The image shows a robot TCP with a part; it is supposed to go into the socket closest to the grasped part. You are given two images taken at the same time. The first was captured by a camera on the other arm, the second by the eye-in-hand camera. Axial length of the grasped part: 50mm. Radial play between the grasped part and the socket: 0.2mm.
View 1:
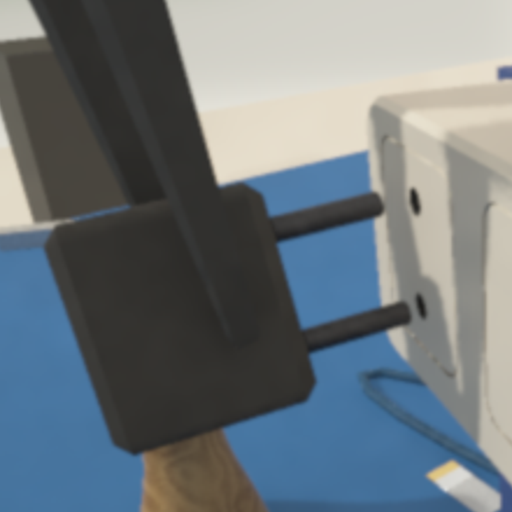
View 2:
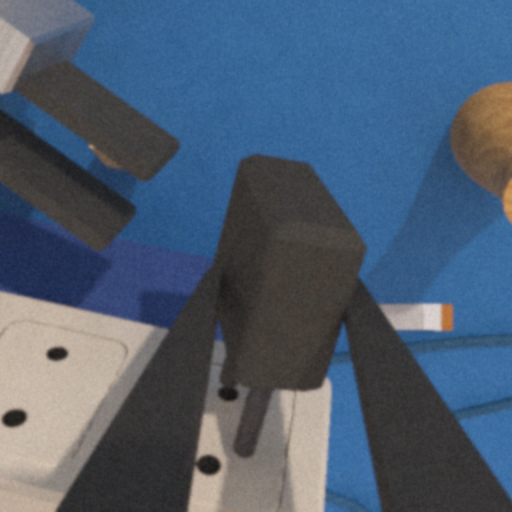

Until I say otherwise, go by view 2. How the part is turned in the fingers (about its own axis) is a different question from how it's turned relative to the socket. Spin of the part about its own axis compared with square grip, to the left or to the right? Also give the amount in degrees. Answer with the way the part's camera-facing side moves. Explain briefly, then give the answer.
Across its tip, its midline runs from (225, 414) to (244, 415)
Square in the fingers, that would run from (224, 412) to (245, 417)
So it's rolled about 13° to the right
Final answer: Right, 13°
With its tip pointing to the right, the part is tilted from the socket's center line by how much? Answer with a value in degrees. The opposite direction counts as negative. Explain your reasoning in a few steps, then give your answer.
Tip at (235, 414)
50 mm back along its center line: (299, 189)
If it were straight, that would be at (274, 194)
The difference has a component of 24.5 px to the right
At about 5.54 px/mm, that's 24.5 / 5.54 = 4.4 mm
Its rear end leans asin(4.4 / 50) = 5° that way, so its tip points to the left
Final answer: -5
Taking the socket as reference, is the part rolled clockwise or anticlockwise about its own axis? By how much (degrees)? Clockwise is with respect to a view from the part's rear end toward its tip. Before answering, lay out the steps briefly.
Across its tip, its midline runs from (225, 414) to (244, 415)
Matched to the socket, that would run from (225, 411) to (244, 417)
So it's rolled about 19° anticlockwise
Final answer: Anticlockwise, 19°
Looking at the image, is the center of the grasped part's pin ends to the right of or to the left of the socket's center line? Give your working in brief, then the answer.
Tip at (235, 414), socket at (219, 426)
Gap along the axis ≈ 3.2 mm
Pushed straight in, it lands at (232, 427)
Its miss has a component of 13.5 px to the right
Scale that way ≈ 4.93 px/mm
Offset = 13.5 / 4.93 = 2.7 mm
Final answer: Right
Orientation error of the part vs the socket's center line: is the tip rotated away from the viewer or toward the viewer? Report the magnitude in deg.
Toward, 5°
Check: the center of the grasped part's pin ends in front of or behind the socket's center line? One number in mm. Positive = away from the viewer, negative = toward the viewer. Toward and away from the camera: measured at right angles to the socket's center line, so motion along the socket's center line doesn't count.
+0.6
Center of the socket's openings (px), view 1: (418, 255)
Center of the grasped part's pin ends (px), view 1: (394, 258)
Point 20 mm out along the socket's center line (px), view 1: (302, 280)
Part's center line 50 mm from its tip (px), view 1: (86, 342)
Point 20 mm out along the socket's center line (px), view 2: (233, 346)
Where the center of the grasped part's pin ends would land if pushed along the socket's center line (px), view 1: (412, 254)
